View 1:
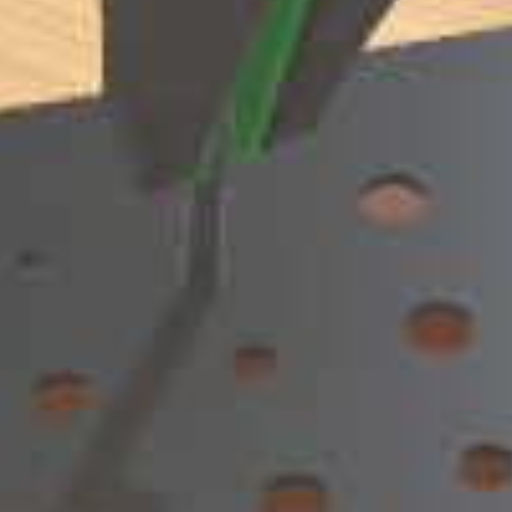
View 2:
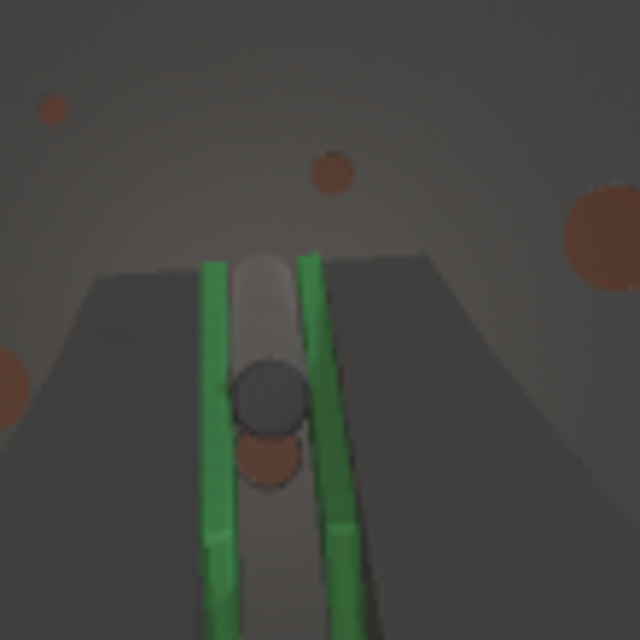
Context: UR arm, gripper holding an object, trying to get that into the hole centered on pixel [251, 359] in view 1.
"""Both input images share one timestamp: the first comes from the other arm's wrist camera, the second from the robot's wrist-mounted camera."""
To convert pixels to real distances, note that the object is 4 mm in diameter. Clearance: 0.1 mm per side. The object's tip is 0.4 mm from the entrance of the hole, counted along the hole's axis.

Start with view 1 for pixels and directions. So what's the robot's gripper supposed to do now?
Swing the object's rear end 4° to the left and 8° away from the viewer, pivoting on its tip. Move the object 5 mm to the right and 11 mm toward the viewer. Then slide it straight in.
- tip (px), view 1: (200, 285)
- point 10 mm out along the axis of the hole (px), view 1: (249, 288)
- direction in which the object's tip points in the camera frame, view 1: [-0.06, 0.47, 0.88]
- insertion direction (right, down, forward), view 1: [0.02, 0.59, 0.81]
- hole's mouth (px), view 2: (267, 455)
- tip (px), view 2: (262, 282)
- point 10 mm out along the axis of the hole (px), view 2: (267, 462)
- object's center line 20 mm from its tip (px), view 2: (265, 328)
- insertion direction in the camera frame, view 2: [0.06, 0.05, 1.00]
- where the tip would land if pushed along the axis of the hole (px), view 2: (262, 283)
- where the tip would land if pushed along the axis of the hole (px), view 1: (201, 288)
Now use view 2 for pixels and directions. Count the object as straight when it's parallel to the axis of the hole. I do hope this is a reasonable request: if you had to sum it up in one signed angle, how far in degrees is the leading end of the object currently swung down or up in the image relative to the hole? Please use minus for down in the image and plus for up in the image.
+9°
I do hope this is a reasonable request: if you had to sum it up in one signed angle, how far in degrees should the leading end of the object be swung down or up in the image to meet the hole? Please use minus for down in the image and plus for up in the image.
-9°
